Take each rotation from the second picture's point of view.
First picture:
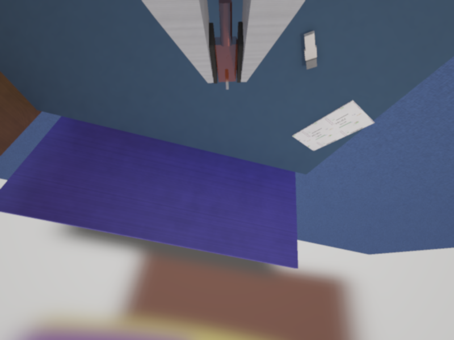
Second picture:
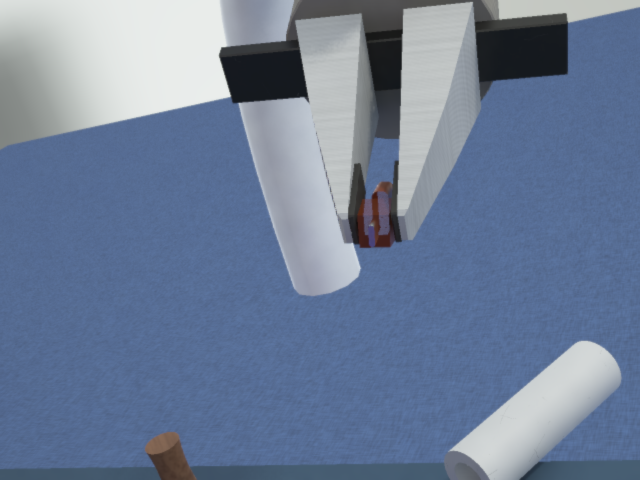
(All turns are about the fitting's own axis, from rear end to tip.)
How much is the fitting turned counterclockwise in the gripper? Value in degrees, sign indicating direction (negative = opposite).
-1.7
